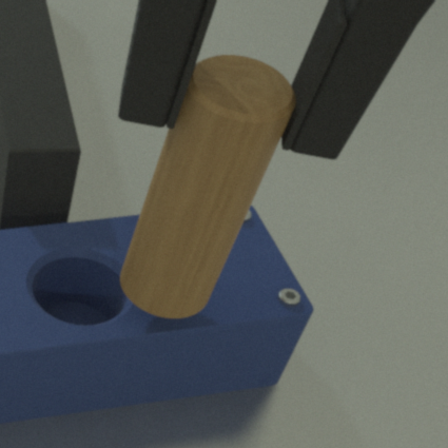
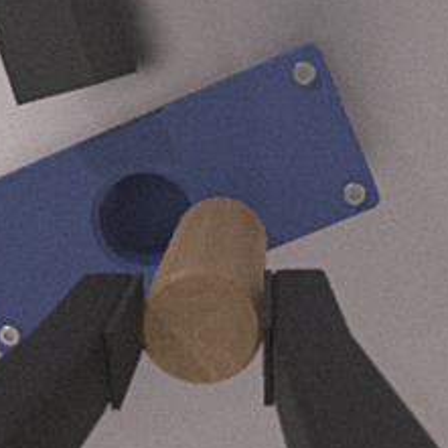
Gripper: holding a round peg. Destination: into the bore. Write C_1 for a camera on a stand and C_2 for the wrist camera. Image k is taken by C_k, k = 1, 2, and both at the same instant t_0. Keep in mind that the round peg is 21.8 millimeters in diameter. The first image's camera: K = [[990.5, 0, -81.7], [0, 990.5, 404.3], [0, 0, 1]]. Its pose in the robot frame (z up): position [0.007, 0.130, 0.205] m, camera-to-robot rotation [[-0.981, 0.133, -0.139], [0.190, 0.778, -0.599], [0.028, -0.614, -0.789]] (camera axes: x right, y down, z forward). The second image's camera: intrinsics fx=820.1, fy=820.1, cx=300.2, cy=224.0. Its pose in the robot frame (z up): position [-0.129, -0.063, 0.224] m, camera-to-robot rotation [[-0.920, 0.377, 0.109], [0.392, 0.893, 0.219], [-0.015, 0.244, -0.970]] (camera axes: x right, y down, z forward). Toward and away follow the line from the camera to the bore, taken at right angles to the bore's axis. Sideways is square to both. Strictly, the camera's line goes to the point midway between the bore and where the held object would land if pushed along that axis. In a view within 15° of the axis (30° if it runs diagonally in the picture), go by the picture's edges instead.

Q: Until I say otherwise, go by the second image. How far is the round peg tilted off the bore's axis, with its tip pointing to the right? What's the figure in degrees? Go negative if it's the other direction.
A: -2
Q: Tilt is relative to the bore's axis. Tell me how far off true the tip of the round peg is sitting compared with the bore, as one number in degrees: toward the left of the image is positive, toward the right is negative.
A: 2°
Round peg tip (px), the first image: [163, 288]
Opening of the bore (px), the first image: [80, 285]
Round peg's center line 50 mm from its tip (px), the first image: [230, 115]
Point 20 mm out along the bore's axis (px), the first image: [93, 225]
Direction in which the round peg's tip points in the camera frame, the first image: [-0.07, 0.60, 0.79]
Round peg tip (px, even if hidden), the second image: [221, 240]
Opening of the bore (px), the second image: [145, 221]
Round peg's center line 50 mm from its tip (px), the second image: [204, 313]
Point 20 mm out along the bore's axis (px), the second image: [127, 243]
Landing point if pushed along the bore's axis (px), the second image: [224, 233]
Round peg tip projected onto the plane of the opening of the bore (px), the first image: [157, 307]
